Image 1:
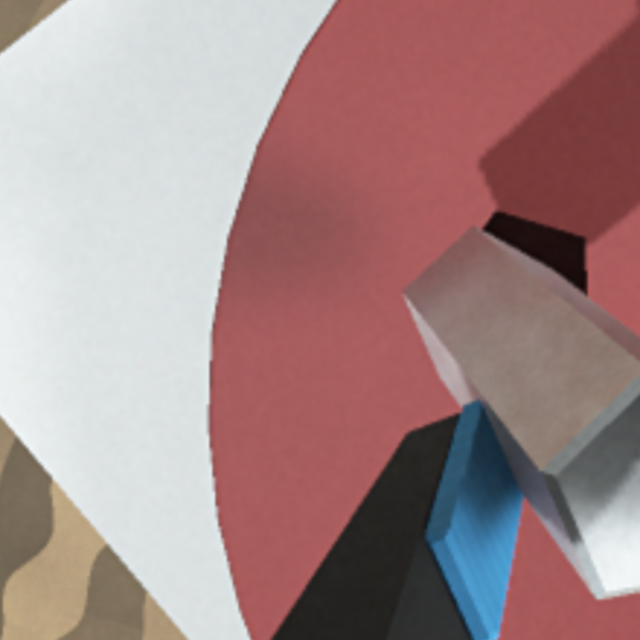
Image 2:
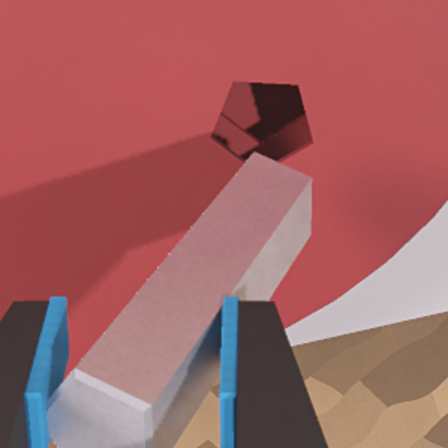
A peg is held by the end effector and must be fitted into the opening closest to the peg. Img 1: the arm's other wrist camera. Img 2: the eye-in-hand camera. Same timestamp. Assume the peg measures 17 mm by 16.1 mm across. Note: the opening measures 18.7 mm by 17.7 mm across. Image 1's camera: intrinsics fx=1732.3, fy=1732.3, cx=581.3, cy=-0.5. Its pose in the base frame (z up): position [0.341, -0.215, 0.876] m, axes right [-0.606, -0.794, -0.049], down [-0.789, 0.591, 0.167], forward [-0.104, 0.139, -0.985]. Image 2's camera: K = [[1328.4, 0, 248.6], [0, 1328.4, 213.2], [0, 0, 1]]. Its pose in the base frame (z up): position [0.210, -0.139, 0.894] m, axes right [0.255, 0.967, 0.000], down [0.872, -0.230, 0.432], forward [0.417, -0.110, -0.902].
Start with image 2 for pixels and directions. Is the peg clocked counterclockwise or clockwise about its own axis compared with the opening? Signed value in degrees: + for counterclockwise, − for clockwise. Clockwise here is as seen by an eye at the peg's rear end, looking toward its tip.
-15
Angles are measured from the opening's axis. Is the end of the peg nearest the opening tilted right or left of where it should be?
right
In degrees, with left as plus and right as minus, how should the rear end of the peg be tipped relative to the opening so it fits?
-19°
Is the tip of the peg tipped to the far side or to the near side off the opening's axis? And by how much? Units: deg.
0°
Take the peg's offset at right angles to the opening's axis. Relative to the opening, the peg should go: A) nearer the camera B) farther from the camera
A
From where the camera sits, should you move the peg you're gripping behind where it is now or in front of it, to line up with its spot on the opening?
In front
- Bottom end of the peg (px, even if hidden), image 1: (478, 303)
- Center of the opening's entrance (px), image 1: (522, 283)
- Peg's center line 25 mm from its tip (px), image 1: (527, 353)
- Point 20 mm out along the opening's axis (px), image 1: (507, 342)
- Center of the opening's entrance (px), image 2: (263, 124)
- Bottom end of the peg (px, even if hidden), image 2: (271, 198)
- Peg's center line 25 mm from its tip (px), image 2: (220, 266)
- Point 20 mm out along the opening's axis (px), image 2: (264, 169)
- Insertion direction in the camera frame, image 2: [0.00, -0.43, 0.90]
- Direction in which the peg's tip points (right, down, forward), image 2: [0.32, -0.42, 0.85]
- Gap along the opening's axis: 20 mm
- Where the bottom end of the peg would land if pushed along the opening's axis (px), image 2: (269, 151)
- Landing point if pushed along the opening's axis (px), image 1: (496, 248)
